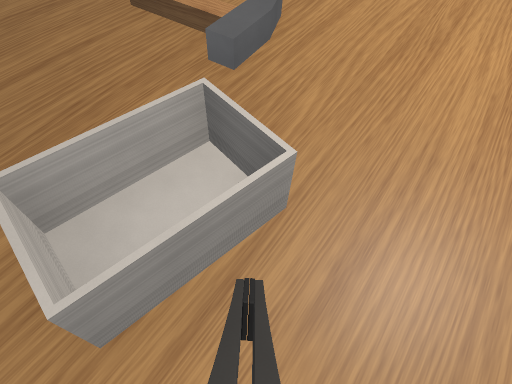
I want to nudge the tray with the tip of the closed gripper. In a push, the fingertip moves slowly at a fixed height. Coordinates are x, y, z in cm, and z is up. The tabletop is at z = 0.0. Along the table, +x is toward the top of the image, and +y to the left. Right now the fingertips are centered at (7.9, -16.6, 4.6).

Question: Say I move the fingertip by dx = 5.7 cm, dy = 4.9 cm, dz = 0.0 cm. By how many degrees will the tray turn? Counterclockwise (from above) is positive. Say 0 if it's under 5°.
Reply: 0

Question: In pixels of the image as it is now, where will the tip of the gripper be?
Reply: (155, 185)

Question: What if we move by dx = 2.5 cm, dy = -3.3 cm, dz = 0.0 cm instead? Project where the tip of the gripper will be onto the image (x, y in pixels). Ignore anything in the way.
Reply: (320, 243)

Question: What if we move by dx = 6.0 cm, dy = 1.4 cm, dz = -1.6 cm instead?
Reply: (225, 198)
